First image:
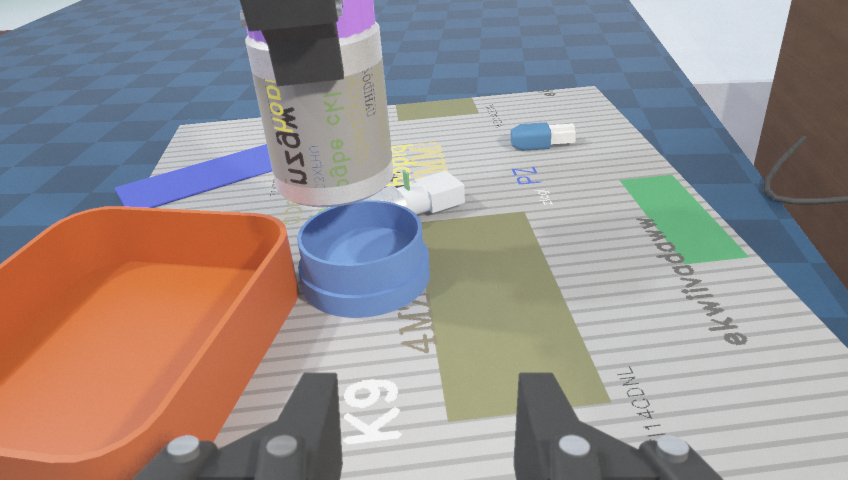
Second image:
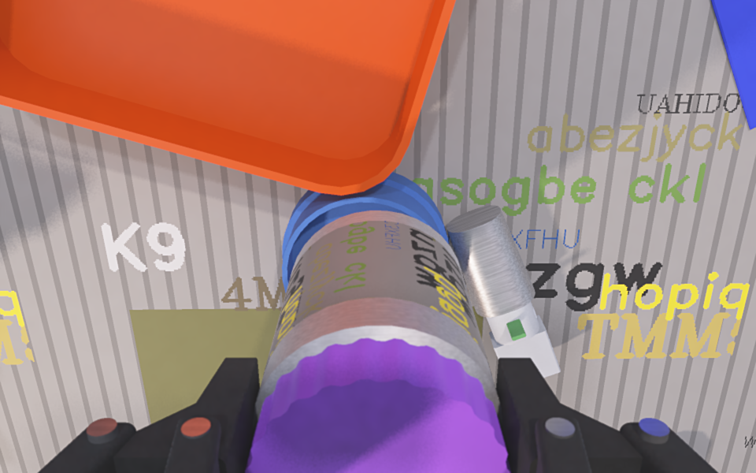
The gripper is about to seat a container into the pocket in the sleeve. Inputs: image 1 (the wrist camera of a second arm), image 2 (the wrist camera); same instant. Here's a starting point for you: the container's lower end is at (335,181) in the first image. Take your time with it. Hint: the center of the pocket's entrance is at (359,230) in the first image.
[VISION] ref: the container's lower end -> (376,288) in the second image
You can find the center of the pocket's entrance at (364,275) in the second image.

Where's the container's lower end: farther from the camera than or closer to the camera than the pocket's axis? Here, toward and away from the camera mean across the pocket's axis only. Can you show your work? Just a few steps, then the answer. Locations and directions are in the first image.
The first image: leading end at (335,181), pocket at (359,230)
The second image: leading end at (376,288), pocket at (364,275)
Let g be the gap along the axis, d the offset away from the first image's camera, and s the offset to the right in the first image
s ≈ -6.9 mm
In the first image it looks 21.5 mm out along the axis: 0.86 g + 0.51 d + 0.01 s = 21.5
In the second image it looks 3.5 mm across the axis (right is positive): 0.99 d + 0.13 s = 3.5
Solving: g = 22.4 mm, d = 4.4 mm
Answer: Farther
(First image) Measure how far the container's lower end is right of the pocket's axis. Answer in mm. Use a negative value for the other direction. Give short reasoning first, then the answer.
Leading end at (335,181), pocket at (359,230)
Gap along the axis ≈ 22.4 mm
Pushed straight in, it lands at (342,227)
Its miss has a component of 16.2 px left
Scale that way ≈ 2.35 px/mm
Offset = 16.2 / 2.35 = 6.9 mm
Answer: -6.9
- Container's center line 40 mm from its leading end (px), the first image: (321,86)
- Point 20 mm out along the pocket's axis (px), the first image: (353,188)
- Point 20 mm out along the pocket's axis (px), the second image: (363,306)
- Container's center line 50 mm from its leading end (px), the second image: (377,400)
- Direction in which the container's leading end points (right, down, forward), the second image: [-0.01, -0.39, 0.92]
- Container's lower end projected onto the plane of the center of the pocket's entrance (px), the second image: (377,254)
